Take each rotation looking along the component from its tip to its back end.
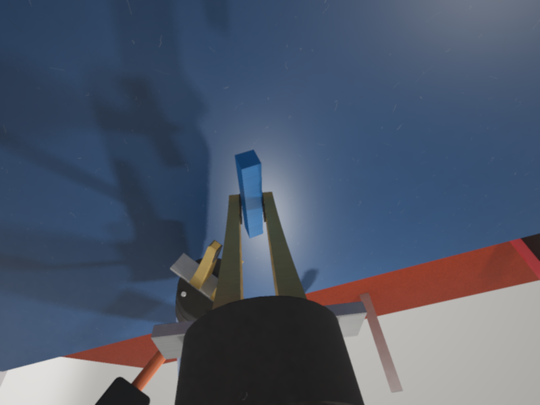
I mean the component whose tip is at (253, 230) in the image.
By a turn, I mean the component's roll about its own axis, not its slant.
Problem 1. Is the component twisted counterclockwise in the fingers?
No
